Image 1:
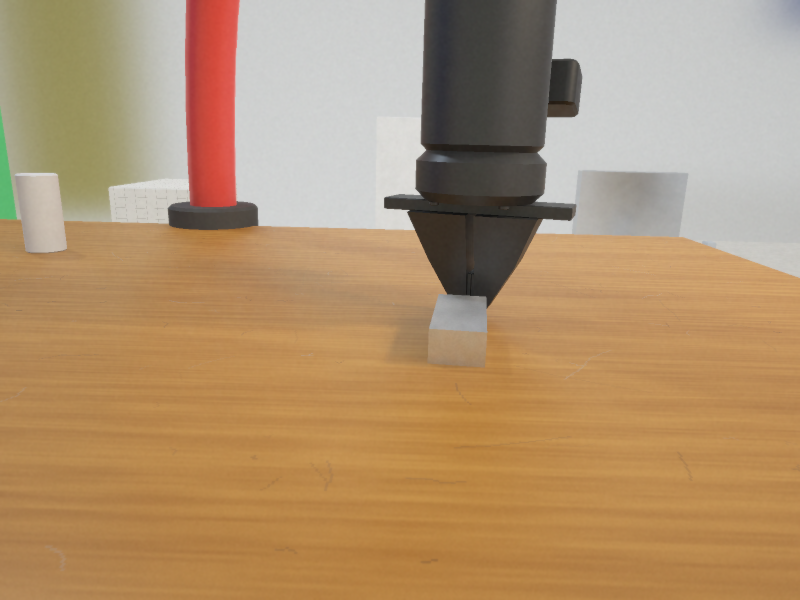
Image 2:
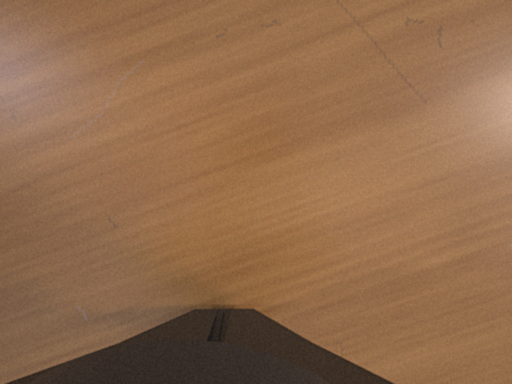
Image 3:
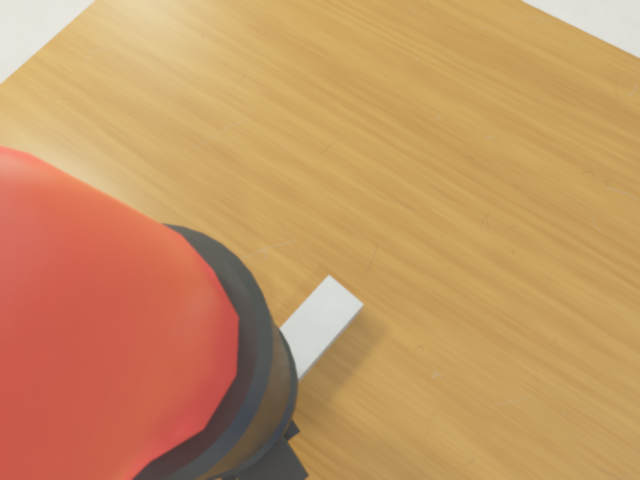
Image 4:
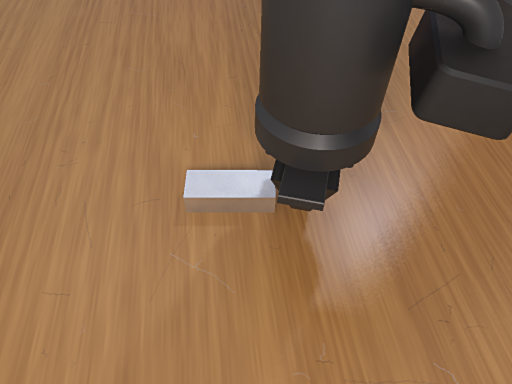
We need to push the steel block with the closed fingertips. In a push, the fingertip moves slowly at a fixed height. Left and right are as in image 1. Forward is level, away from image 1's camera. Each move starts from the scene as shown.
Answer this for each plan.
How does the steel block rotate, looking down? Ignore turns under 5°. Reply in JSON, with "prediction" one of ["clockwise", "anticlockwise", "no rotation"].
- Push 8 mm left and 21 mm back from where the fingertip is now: {"prediction": "no rotation"}
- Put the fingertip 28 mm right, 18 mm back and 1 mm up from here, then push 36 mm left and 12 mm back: {"prediction": "anticlockwise"}
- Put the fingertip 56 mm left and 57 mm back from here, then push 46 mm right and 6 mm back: {"prediction": "anticlockwise"}
